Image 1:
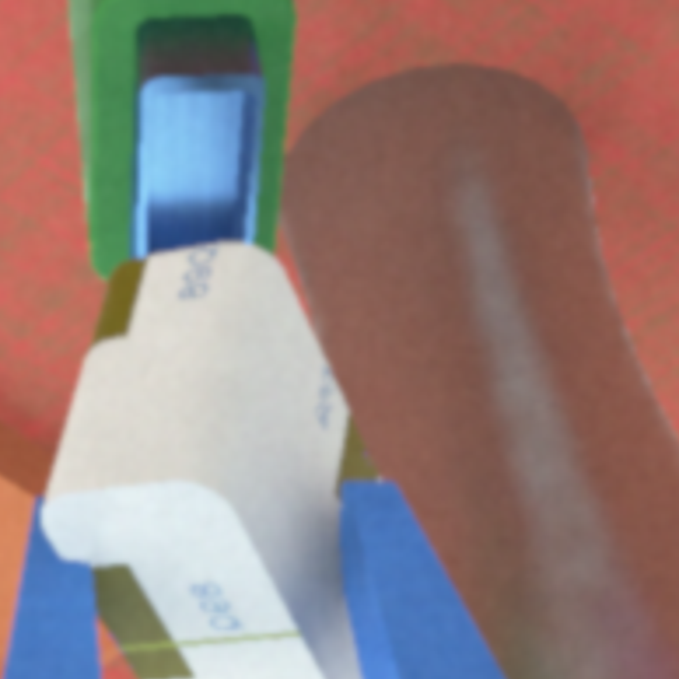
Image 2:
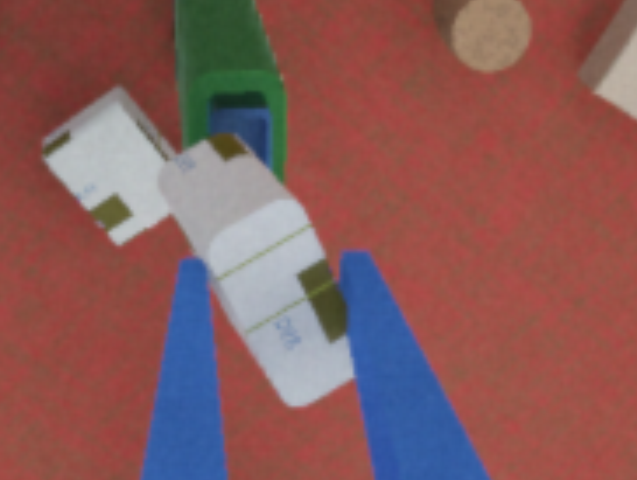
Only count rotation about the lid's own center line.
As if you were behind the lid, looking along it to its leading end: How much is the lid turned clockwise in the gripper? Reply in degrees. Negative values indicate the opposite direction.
-23
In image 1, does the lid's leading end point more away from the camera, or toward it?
away
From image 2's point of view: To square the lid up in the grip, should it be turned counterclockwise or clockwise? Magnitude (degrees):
clockwise, 23°
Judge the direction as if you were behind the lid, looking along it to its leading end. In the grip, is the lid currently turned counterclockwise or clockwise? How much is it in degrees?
counterclockwise, 23°
